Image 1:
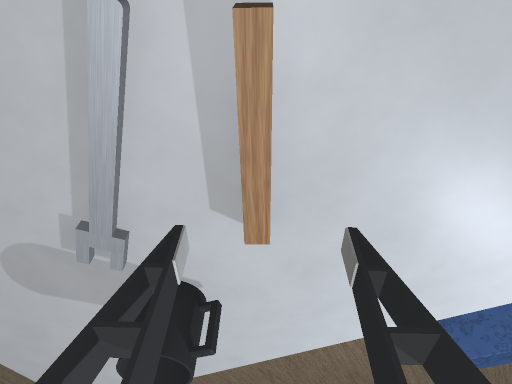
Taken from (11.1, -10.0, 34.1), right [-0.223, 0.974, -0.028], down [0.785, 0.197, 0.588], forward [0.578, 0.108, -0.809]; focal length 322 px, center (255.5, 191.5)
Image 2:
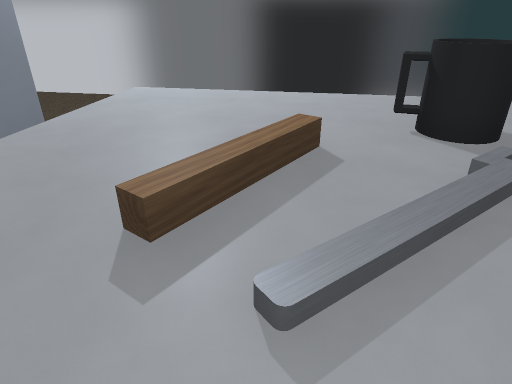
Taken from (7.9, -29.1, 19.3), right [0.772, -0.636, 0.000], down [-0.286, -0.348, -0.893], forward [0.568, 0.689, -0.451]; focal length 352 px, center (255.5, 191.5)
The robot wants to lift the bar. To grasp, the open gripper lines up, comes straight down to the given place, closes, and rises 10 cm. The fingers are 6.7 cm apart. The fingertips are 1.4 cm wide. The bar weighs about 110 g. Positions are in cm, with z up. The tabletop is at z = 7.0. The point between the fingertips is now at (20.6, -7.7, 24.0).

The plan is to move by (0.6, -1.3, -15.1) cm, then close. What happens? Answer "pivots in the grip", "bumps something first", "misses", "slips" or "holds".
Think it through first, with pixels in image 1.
Open fingertips: (208, 110) and (290, 110)
Their height above the table: 1.9 cm
Way in: clear.
The fingers overlap it by 1.1 cm from their tips.
Width at the pads: 2.7 cm
Once gripped, the pads press on it head-on.
Weight: about 110 g
Center of mass: (256, 145), 3.4 cm horizontally from the middle of where it's gripped
The pads can hold that.
Answer: holds

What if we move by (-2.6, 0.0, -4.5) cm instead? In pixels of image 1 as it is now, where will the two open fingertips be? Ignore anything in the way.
(211, 137) and (345, 137)
